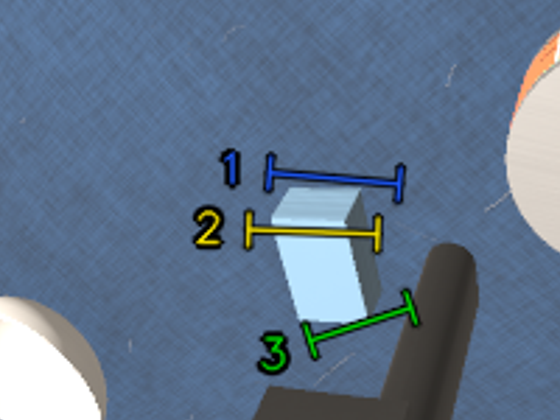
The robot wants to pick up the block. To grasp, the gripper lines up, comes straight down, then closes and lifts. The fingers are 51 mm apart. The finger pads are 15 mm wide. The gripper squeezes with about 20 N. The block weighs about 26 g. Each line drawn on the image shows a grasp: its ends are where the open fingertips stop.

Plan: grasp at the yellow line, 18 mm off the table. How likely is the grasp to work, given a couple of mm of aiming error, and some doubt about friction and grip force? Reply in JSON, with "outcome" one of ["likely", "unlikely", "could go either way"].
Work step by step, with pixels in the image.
Open fingertips: (248, 229) and (377, 234)
Way in: clear.
The fingers overlap it by 3 mm from their tips.
Width at the pads: 28 mm
Once gripped, the pads press on it head-on.
Weight: about 26 g
Center of mass: (328, 256), 17 mm horizontally from the middle of where it's gripped
The pads can hold that.
Answer: {"outcome": "likely"}
